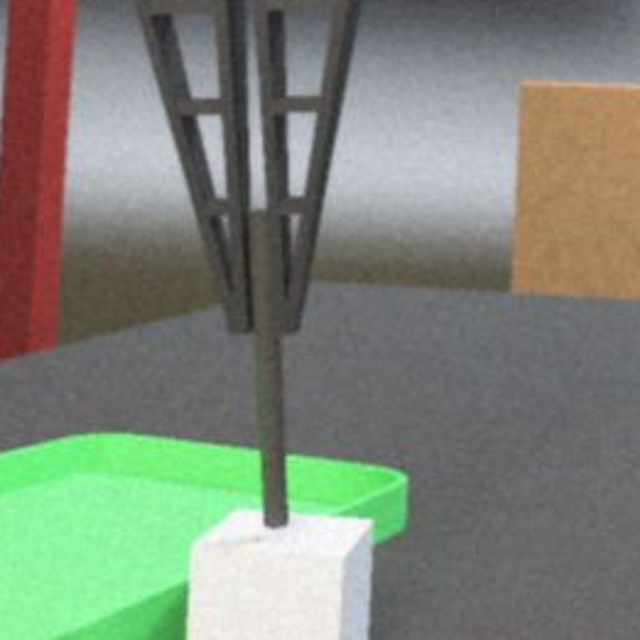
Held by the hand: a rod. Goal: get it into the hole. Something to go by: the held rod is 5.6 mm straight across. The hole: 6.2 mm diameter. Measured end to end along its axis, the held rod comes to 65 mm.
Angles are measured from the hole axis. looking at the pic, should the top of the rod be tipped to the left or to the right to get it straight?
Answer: right
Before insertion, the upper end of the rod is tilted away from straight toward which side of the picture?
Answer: Left
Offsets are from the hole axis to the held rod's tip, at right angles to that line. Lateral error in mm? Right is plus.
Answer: 1 mm
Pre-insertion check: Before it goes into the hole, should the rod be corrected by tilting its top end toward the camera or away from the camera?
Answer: Its top end should be tilted 8° away from the camera.
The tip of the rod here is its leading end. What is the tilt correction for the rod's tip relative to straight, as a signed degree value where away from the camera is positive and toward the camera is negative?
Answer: -8°
